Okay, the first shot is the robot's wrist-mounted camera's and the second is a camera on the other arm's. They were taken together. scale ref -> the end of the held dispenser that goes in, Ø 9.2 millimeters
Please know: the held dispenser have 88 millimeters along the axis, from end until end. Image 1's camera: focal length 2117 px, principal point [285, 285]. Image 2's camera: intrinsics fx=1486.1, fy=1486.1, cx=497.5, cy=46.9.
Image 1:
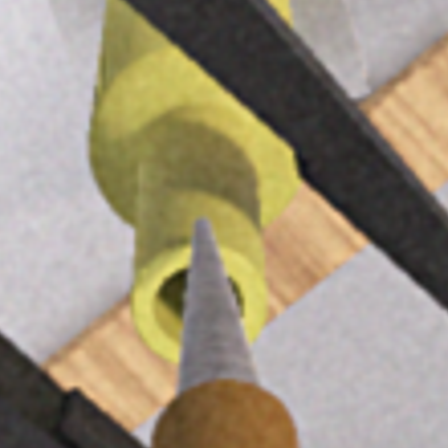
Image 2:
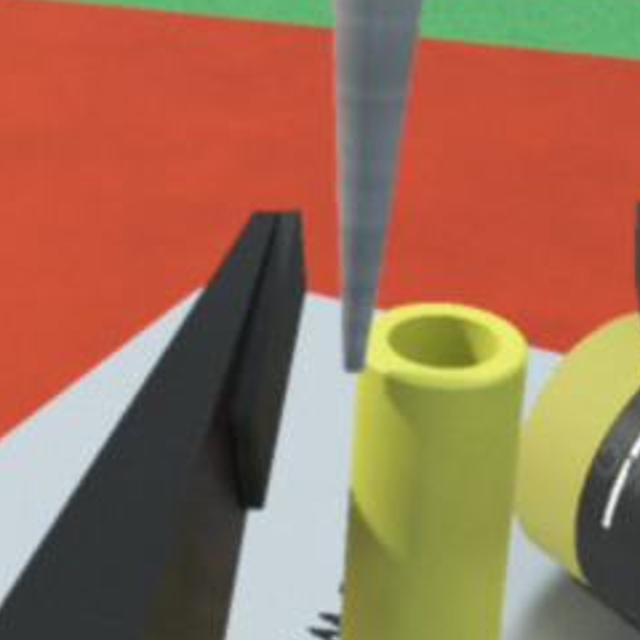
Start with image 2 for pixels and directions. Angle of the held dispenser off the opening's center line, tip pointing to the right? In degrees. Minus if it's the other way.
0
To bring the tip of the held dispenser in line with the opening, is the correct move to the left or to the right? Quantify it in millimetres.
right, 7.4 mm
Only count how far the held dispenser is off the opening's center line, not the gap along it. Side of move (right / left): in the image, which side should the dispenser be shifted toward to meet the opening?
Right
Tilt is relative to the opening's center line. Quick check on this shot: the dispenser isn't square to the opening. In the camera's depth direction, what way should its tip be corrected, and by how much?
Away from the camera, 3°
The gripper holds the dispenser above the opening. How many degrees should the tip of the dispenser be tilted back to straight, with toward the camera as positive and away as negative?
-3°
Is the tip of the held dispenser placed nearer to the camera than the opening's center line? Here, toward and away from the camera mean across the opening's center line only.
yes
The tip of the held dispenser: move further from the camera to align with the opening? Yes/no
yes
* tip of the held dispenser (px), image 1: [202, 225]
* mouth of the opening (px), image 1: [198, 307]
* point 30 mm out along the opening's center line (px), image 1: [199, 439]
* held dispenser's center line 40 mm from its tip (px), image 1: [221, 412]
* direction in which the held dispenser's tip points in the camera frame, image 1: [-0.08, -0.44, 0.90]
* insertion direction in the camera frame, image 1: [-0.04, -0.41, 0.91]
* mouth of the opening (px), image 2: [443, 340]
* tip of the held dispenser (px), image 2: [353, 368]
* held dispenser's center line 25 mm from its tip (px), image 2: [372, 74]
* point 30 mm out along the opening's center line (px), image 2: [471, 5]
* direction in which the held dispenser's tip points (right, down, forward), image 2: [-0.08, 0.97, 0.24]
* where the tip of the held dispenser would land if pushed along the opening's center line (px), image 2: [353, 370]
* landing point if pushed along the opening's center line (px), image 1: [202, 224]
